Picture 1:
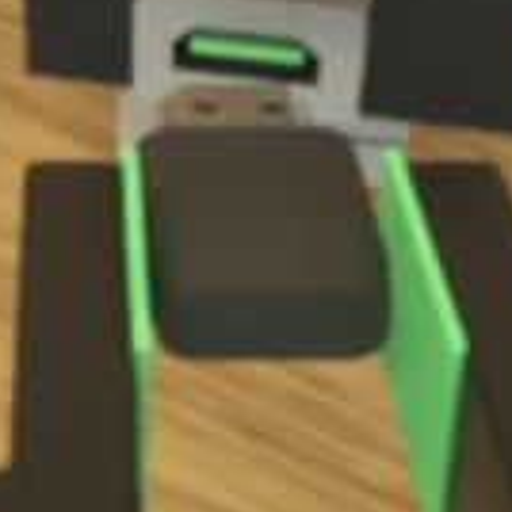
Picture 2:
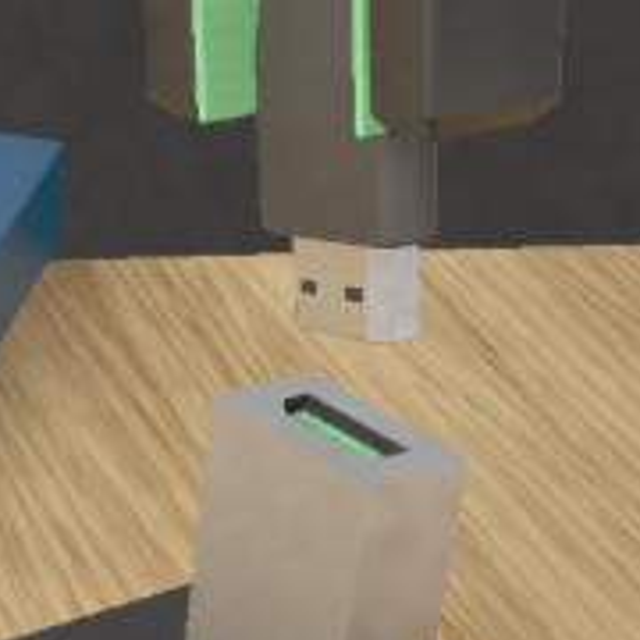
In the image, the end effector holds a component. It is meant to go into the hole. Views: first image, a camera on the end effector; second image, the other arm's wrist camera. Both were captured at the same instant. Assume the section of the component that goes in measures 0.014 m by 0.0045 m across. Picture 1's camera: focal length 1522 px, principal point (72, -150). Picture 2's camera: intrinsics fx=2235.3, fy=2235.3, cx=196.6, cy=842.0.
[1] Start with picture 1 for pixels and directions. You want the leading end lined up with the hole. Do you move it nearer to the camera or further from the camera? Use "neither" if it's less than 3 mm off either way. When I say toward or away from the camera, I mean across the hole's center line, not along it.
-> neither

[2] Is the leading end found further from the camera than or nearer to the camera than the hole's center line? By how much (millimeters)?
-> Nearer, 0.3 mm

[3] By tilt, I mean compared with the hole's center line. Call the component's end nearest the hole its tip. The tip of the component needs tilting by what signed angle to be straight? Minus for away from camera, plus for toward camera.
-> +2°
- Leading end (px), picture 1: (232, 104)
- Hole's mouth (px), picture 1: (245, 55)
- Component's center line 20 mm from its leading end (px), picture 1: (256, 235)
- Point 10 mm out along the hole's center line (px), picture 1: (231, 108)
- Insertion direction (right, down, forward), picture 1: [0.23, -0.37, 0.90]
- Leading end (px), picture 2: (349, 332)
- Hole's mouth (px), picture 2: (338, 426)
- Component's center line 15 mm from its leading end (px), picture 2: (345, 167)
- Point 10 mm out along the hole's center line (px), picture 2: (352, 328)
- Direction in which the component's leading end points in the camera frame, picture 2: [0.05, 0.91, 0.42]
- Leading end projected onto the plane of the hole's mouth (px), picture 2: (336, 427)
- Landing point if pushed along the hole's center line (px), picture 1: (246, 53)
